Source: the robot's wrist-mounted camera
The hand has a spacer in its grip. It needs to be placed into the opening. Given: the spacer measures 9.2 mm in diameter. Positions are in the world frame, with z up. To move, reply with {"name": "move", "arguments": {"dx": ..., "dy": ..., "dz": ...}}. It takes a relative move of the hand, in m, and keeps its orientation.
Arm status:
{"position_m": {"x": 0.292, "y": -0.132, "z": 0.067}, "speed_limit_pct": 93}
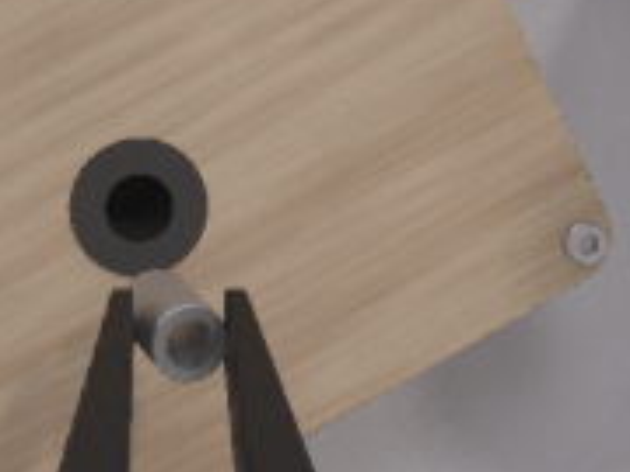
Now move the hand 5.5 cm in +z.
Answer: {"name": "move", "arguments": {"dx": 0.000, "dy": 0.000, "dz": 0.055}}
